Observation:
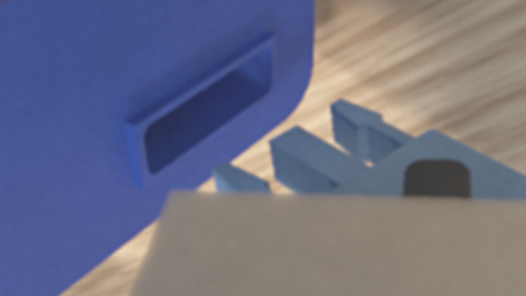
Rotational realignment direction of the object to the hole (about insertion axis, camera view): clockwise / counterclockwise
clockwise
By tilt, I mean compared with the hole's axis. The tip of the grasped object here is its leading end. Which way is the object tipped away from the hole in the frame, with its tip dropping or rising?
rising
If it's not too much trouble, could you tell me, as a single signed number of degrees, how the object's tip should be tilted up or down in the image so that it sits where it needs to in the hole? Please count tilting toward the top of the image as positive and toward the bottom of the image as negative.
-6°
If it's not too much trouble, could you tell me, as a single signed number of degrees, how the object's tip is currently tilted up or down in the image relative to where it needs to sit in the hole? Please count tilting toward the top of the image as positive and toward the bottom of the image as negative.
+6°
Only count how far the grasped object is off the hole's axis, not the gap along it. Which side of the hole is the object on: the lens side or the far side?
the far side
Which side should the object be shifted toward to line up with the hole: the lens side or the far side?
the lens side
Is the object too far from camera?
Yes
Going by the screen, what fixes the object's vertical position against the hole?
Bring it higher
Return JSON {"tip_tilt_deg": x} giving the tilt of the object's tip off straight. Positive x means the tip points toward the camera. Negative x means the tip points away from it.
{"tip_tilt_deg": -14}
